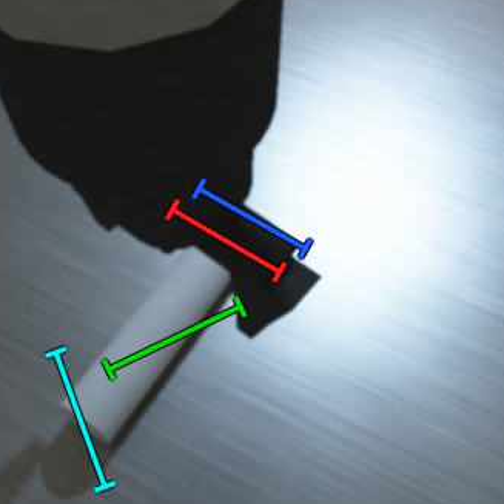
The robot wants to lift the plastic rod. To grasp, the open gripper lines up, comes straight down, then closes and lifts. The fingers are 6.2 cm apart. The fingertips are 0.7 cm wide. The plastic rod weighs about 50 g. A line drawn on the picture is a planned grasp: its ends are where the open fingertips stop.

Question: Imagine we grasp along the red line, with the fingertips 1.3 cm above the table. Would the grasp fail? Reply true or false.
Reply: false
